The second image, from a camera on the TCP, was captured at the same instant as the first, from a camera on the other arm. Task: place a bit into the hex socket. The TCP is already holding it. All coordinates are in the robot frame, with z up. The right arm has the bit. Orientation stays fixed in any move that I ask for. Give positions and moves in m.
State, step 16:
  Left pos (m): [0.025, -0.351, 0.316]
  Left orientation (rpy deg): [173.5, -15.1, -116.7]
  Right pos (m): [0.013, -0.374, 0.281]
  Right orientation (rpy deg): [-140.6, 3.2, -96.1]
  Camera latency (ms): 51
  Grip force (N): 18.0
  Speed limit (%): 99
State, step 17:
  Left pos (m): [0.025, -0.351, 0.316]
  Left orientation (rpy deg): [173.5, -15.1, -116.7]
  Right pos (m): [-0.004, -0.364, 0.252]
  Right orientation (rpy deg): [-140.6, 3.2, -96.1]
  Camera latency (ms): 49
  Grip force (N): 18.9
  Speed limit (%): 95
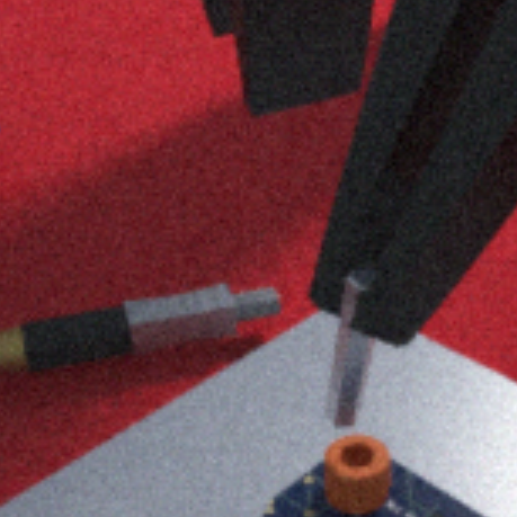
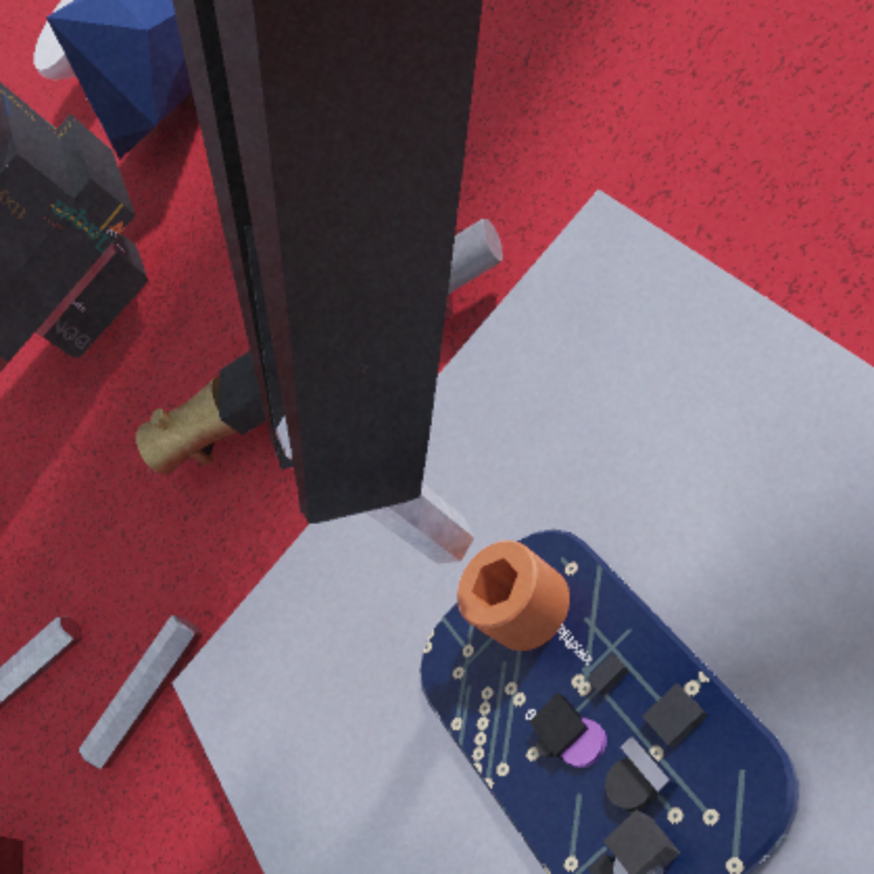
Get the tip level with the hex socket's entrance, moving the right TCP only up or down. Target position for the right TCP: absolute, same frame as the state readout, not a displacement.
[-0.004, -0.364, 0.245]
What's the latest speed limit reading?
95%
